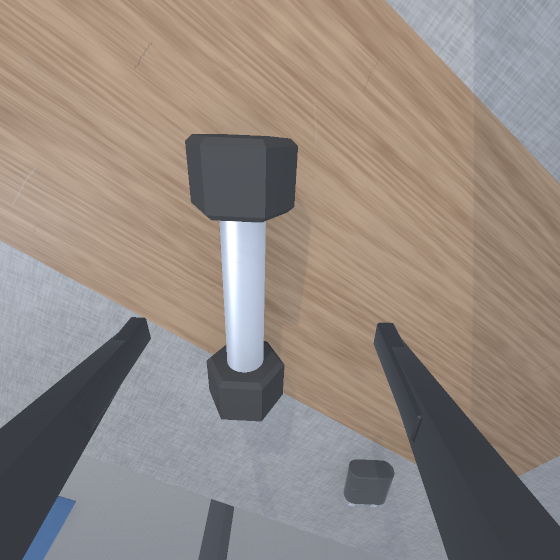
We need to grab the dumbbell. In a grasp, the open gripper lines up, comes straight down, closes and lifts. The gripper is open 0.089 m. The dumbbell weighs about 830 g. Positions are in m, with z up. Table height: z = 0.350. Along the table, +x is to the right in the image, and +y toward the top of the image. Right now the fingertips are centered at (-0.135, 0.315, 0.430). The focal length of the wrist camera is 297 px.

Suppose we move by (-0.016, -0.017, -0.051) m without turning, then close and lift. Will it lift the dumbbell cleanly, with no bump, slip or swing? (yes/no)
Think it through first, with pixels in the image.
Open fingertips: (164, 298) and (319, 301)
Their height above the table: 0.029 m
Way in: clear.
The fingers overlap it by 0.006 m from their tips.
They meet a corner or a slope.
That's too steep for friction to hold.
Answer: no

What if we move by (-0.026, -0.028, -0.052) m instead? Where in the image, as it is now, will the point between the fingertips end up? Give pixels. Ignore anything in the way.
(227, 315)

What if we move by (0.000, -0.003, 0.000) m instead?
(261, 337)
